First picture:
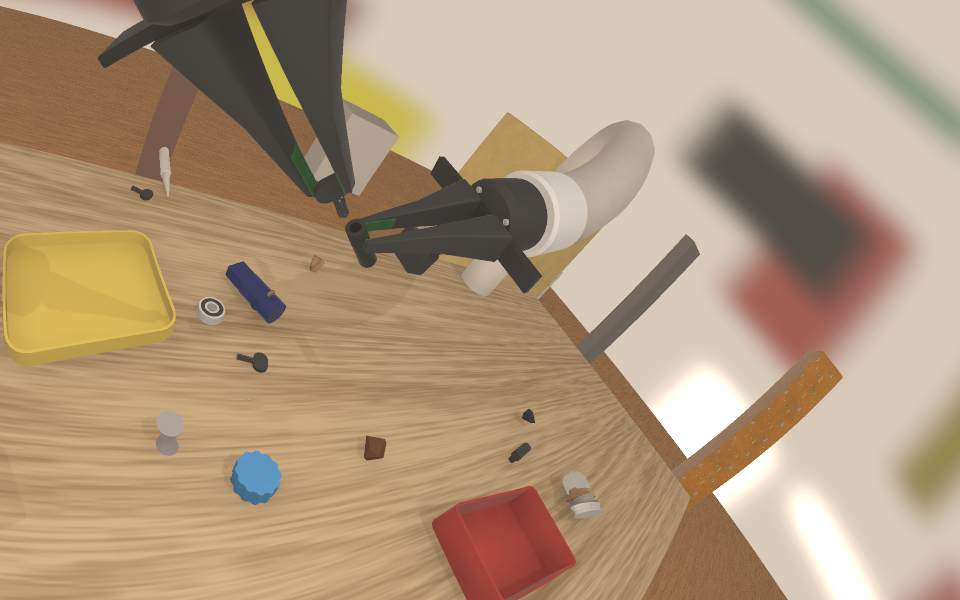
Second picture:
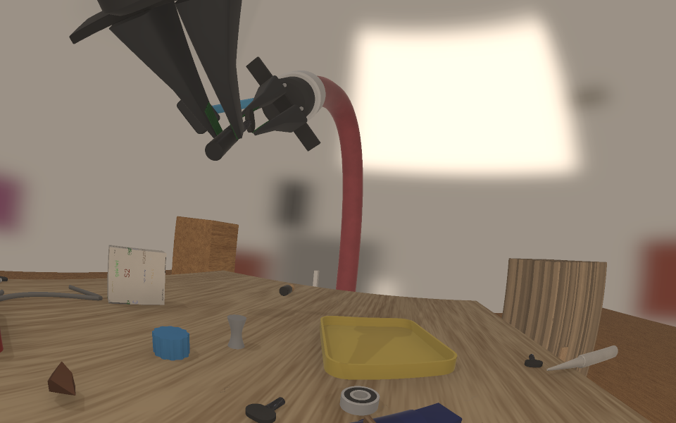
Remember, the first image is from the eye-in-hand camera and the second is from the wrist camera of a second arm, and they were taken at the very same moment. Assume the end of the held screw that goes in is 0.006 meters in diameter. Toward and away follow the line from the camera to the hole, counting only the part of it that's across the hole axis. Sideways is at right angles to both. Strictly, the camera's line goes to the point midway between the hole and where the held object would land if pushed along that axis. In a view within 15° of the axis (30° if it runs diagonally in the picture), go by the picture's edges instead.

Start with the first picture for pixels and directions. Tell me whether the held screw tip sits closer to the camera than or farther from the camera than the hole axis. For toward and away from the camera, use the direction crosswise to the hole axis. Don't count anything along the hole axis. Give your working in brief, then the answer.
The first picture: tip at (343, 213), hole at (355, 227)
The second picture: tip at (242, 128), hole at (234, 131)
Let g be the gap along the axis, d the offset away from the first picture's camera, and s the offset to the right in the first picture
s ≈ -3.1 mm
In the first picture it looks 8.8 mm out along the axis: 0.59 g + 0.81 d + 0.01 s = 8.8
In the second picture it looks 2.1 mm across the axis (down is positive): 0.48 d - 0.88 s = 2.1
Solving: g = 16.8 mm, d = -1.3 mm
Final answer: closer
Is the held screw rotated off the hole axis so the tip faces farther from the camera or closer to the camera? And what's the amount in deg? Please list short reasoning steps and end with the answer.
Tip at (343, 213)
20 mm back along its center line: (335, 189)
If it were straight, that would be at (334, 189)
The difference has a component of 0.3 px closer to the camera
At about 1.55 px/mm, that's 0.3 / 1.55 = 0.2 mm
Its back end leans asin(0.2 / 20) = 1° that way, so its tip points farther from the camera
Final answer: farther, 1 deg
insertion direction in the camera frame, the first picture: [-0.07, 0.40, 0.92]
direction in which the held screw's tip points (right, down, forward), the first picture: [-0.09, 0.39, 0.92]
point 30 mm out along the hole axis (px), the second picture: (247, 119)
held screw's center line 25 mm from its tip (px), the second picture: (251, 119)
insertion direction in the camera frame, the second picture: [0.00, 0.55, -0.84]
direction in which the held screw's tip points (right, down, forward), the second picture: [0.01, 0.56, -0.83]
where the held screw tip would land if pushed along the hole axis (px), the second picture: (234, 135)
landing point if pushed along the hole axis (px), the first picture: (350, 231)
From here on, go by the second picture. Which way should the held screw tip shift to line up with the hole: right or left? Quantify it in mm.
right, 0.7 mm
